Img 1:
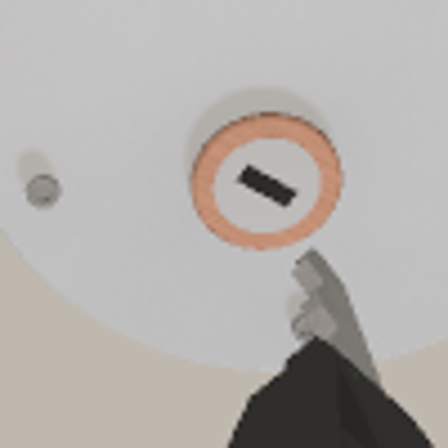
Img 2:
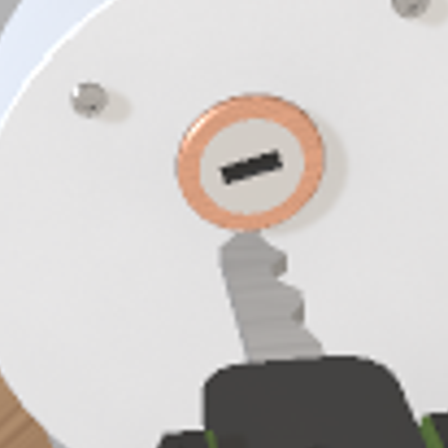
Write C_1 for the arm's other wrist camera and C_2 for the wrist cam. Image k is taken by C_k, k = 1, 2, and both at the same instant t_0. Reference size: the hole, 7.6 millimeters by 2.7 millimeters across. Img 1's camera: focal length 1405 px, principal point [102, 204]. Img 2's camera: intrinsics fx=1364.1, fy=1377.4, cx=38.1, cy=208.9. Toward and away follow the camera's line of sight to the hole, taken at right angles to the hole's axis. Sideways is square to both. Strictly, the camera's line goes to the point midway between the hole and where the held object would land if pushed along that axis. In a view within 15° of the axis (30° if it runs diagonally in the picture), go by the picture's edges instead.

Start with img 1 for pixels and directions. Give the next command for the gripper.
Roll the held workpiece 13.9° counterclockwise, as seen from its back end. Shift the held workpiece 2.5 mm left and 2.2 mm towards the camera. Then guide it straight in.
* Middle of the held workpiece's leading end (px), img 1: [310, 259]
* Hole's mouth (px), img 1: [267, 186]
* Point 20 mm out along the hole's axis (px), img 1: [290, 269]
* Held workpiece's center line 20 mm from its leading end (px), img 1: [343, 355]
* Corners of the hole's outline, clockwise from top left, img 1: [247, 164], [298, 191], [286, 207], [235, 180]
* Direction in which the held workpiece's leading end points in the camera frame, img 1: [-0.04, -0.45, 0.89]
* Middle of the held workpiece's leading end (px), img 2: [247, 240]
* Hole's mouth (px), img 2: [251, 167]
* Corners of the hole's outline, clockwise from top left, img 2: [219, 167], [278, 149], [283, 167], [225, 184]
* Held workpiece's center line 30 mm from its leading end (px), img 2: [299, 399]
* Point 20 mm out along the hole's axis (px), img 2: [280, 246]
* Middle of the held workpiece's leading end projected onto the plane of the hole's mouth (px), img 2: [227, 177]
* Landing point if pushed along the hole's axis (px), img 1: [290, 195]
